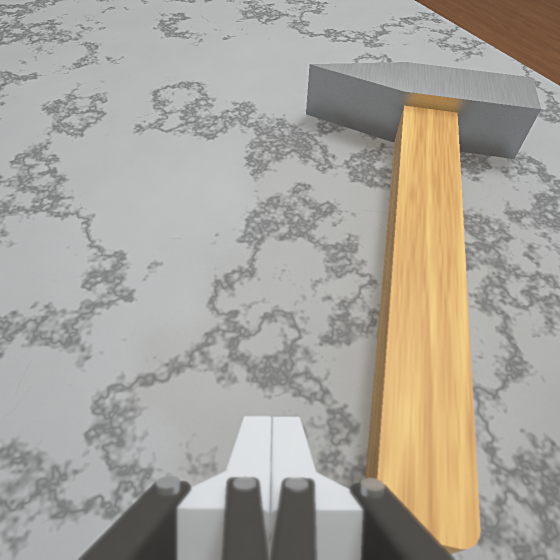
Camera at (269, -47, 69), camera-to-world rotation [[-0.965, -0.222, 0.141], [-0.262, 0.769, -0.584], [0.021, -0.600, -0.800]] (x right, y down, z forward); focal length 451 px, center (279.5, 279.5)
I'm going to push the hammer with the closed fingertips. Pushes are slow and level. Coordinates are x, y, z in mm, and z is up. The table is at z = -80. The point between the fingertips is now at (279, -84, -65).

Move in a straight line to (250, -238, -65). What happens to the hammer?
It slides, and turns counterclockwise by about 20° (seen from above).

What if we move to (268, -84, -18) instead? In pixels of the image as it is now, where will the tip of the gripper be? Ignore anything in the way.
(324, 399)

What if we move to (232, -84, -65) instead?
(436, 498)
